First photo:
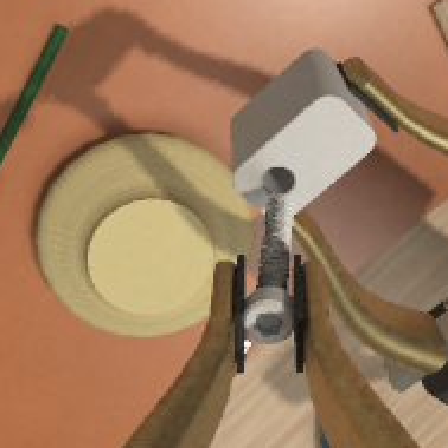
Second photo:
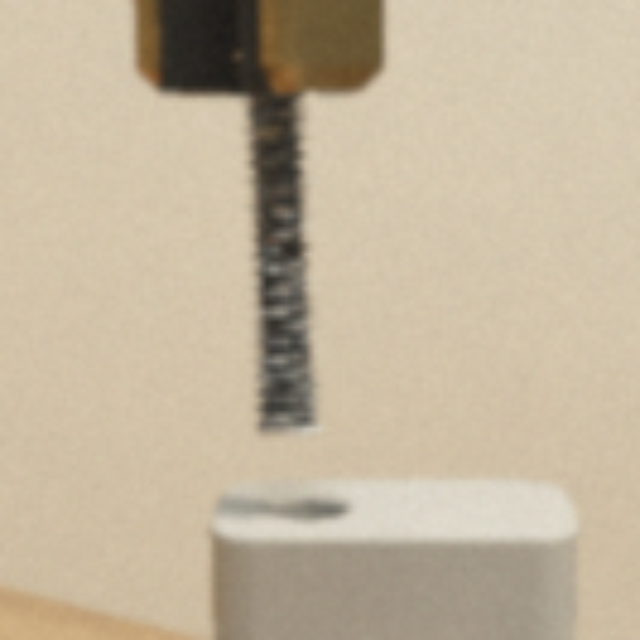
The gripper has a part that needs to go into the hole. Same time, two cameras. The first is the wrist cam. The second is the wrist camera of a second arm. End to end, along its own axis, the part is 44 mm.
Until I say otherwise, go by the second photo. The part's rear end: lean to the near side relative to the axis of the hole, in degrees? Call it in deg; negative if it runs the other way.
-7
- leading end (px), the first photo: (280, 206)
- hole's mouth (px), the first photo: (277, 182)
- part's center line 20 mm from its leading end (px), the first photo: (275, 252)
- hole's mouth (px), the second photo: (307, 507)
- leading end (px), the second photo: (289, 433)
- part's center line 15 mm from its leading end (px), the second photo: (281, 261)
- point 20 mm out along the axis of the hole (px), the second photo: (304, 285)
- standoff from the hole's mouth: 7.2 mm
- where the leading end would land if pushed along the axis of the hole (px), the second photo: (290, 512)
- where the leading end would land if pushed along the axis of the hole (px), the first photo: (277, 190)
